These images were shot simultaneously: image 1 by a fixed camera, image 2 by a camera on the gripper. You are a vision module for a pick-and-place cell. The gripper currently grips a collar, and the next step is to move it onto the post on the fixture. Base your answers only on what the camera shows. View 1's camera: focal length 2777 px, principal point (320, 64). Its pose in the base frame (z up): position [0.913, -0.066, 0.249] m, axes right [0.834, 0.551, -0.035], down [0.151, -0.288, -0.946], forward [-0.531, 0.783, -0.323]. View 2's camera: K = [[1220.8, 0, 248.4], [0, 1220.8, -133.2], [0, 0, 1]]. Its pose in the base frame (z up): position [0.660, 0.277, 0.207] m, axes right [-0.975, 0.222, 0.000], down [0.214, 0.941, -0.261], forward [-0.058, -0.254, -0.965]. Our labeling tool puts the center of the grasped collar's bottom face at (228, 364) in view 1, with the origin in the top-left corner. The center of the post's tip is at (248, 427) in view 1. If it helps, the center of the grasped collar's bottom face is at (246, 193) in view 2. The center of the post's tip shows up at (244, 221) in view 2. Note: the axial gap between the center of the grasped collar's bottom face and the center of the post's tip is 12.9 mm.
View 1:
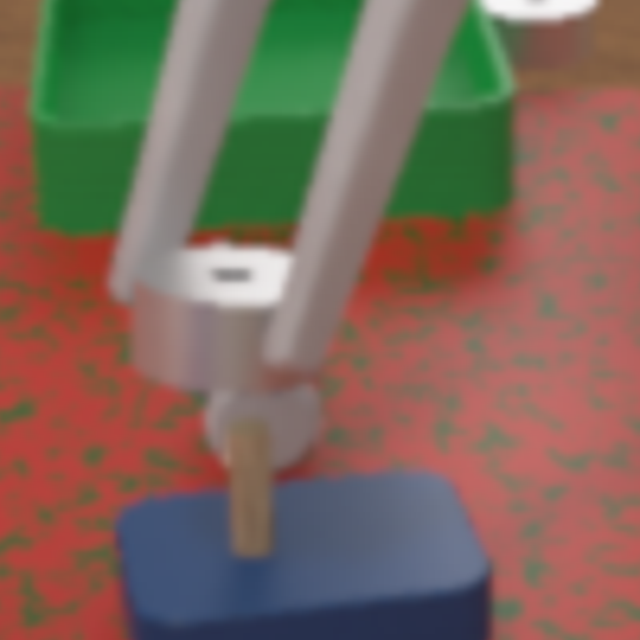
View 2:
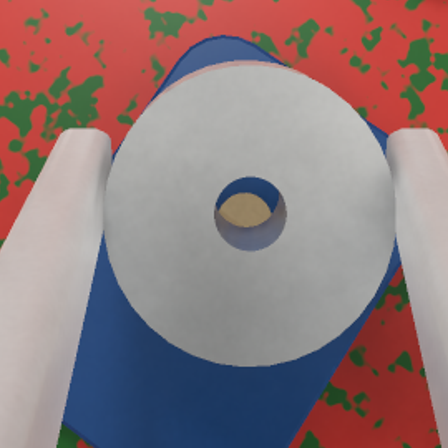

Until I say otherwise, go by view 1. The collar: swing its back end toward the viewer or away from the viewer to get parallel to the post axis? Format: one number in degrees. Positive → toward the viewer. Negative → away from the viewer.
+7
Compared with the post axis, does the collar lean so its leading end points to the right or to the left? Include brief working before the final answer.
Leading end at (228, 364)
10 mm back along its center line: (230, 306)
If it were straight, that would be at (225, 309)
The difference has a component of 5.2 px to the right
At about 5.99 px/mm, that's 5.2 / 5.99 = 0.9 mm
Its back end leans asin(0.9 / 10) = 5° that way, so its leading end points to the left
So: Left
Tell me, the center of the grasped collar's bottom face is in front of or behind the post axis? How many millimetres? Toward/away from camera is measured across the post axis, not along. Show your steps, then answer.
Leading end at (228, 364), post at (248, 427)
Gap along the axis ≈ 12.9 mm
Pushed straight on, it lands at (231, 433)
Its miss has a component of 5.6 px toward the viewer
Scale that way ≈ 2.63 px/mm
Offset = 5.6 / 2.63 = 2.1 mm
So: In front, 2.1 mm
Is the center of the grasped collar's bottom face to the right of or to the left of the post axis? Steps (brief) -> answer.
Leading end at (228, 364), post at (248, 427)
Gap along the axis ≈ 12.9 mm
Pushed straight on, it lands at (231, 433)
Its miss has a component of 16.8 px to the left
Scale that way ≈ 5.89 px/mm
Offset = 16.8 / 5.89 = 2.9 mm
So: Left
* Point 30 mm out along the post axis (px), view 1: (240, 264)
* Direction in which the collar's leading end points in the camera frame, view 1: [-0.05, 0.98, 0.21]
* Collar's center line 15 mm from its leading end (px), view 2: (250, 212)
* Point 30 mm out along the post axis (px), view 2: (243, 226)
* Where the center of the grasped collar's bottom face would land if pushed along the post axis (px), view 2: (246, 193)
